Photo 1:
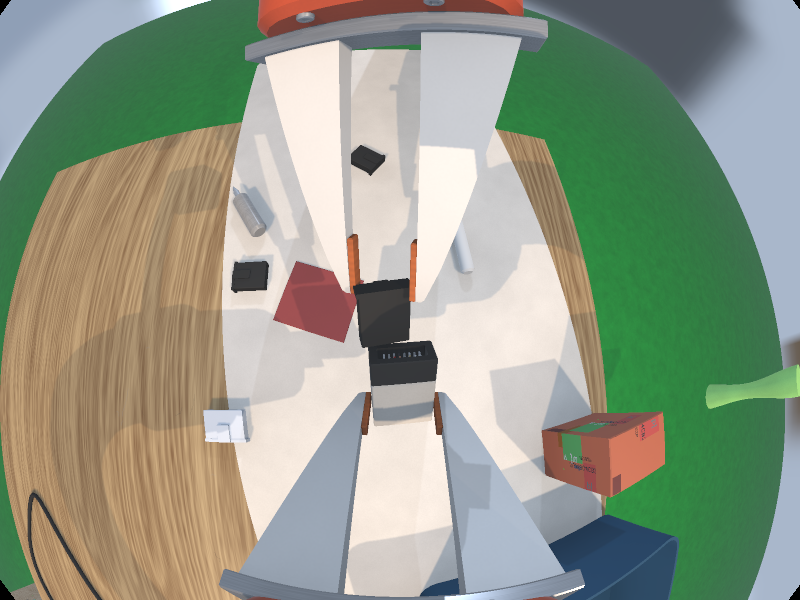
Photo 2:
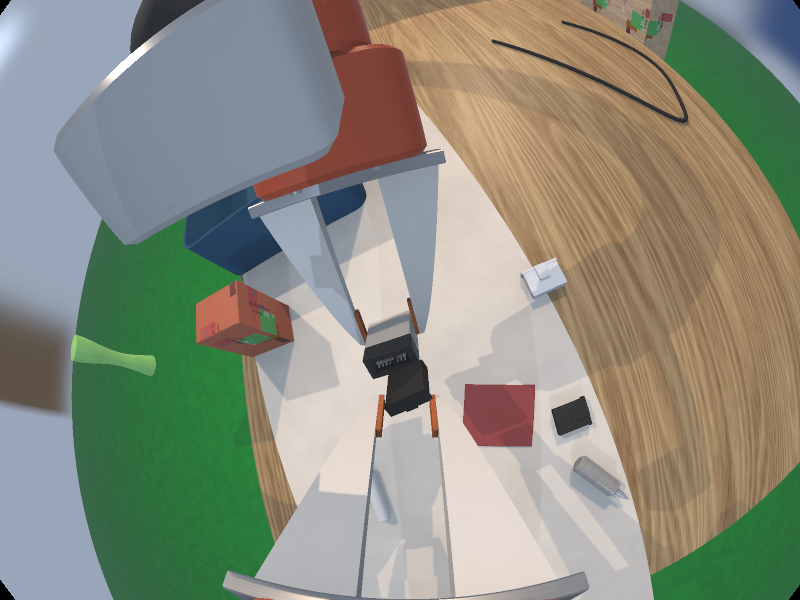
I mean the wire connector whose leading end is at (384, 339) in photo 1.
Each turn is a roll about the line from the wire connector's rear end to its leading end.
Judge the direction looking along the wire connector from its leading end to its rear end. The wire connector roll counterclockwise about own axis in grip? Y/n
No
